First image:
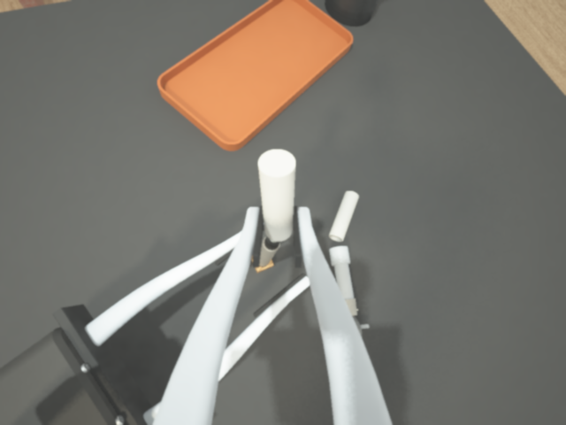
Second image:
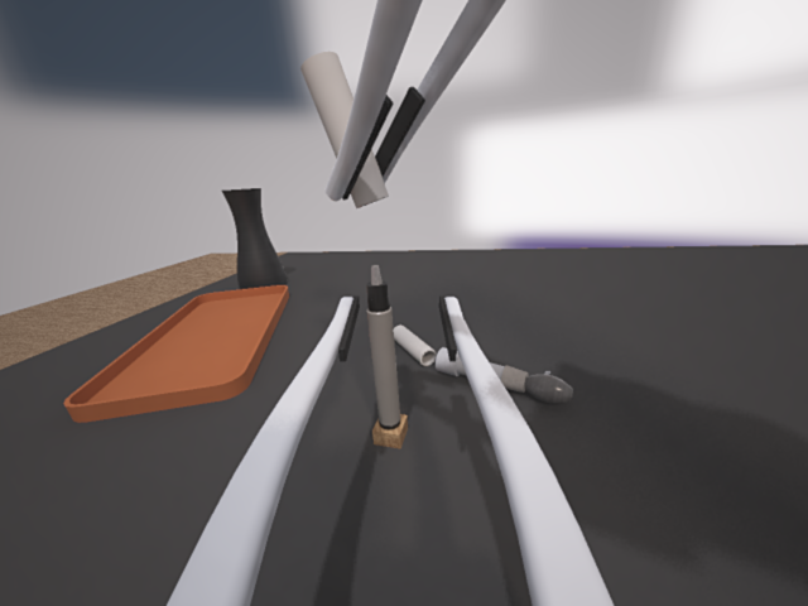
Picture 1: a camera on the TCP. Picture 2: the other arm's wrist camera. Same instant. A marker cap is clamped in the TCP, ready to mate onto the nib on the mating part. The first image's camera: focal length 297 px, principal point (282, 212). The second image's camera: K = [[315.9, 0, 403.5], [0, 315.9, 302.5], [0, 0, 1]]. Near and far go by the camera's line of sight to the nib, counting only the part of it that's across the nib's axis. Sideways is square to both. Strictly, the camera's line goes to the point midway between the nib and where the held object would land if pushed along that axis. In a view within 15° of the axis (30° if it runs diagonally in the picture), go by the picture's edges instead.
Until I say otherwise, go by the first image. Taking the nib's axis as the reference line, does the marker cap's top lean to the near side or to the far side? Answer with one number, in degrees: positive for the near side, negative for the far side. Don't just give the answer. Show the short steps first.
Bottom at (278, 229)
50 mm back along its center line: (276, 164)
If it were straight, that would be at (297, 192)
The difference has a component of 18.5 px to the far side
At about 2.37 px/mm, that's 18.5 / 2.37 = 7.8 mm
Its top leans asin(7.8 / 50) = 9° that way, so its bottom points to the near side
Final answer: -9
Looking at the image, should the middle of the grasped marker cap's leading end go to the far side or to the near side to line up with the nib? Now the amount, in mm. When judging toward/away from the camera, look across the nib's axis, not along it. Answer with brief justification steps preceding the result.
The first image: bottom at (278, 229), nib at (275, 235)
The second image: bottom at (372, 202), nib at (375, 266)
Let g be the gap along the axis, d the offset away from the first image's camera, and s the offset to the right in the first image
s ≈ 0.0 mm
In the first image it looks 3.2 mm out along the axis: 0.29 g + 0.96 d = 3.2
In the second image it looks 25.7 mm out along the axis: 0.97 g + 0.23 d + 0.08 s = 25.7
Solving: g = 27.7 mm, d = -5.0 mm
Final answer: 5.0 mm to the far side
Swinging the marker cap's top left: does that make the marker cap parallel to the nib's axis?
No
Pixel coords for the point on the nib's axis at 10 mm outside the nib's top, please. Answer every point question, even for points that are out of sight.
(278, 230)
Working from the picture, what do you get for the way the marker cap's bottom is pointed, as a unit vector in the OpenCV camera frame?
[0.00, 0.55, 0.83]
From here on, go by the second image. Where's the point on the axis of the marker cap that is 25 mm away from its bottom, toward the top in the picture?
(348, 138)
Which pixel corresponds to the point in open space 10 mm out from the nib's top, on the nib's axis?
(372, 244)
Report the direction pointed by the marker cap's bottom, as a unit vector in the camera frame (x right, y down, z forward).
[0.34, 0.89, 0.30]
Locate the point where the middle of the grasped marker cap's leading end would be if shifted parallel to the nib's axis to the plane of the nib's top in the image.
(378, 268)
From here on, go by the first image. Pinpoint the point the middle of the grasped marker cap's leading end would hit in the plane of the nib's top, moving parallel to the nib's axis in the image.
(272, 241)
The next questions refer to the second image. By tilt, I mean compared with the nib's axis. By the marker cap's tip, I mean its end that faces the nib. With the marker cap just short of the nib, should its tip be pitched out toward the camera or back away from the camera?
Back away from the camera
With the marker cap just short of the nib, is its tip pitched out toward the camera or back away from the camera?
Out toward the camera
